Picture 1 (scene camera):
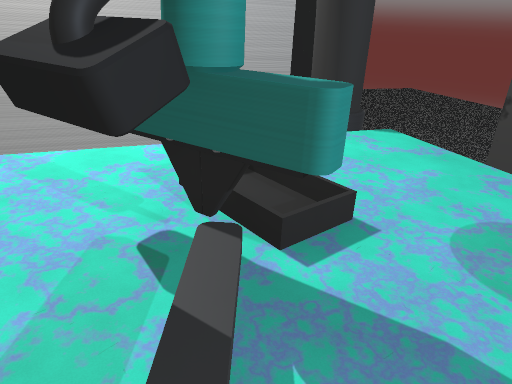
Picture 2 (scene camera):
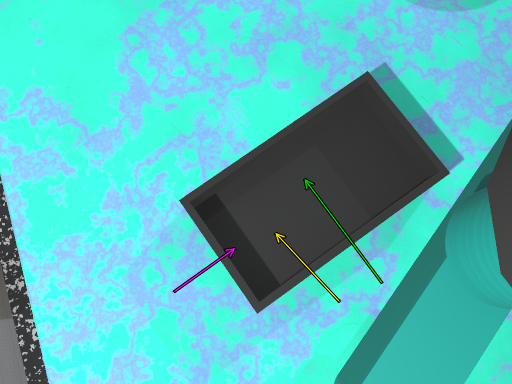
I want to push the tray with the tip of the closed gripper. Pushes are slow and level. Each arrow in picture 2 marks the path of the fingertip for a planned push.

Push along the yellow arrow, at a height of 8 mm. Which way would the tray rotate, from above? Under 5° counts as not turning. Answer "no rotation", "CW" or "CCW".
CW
